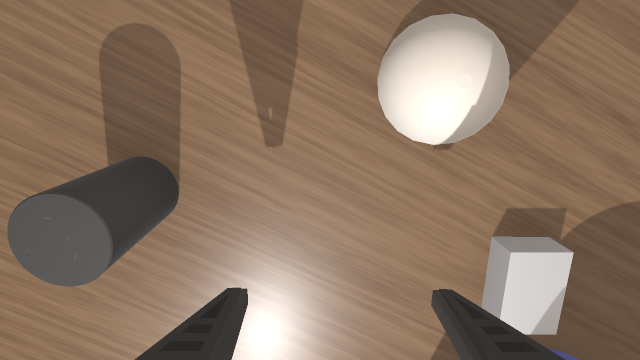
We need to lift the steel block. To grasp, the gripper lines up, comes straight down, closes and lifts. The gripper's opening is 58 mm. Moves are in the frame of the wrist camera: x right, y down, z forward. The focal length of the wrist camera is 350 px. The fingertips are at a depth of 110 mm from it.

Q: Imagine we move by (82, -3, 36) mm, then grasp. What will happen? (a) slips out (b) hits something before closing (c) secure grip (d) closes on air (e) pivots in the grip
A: c
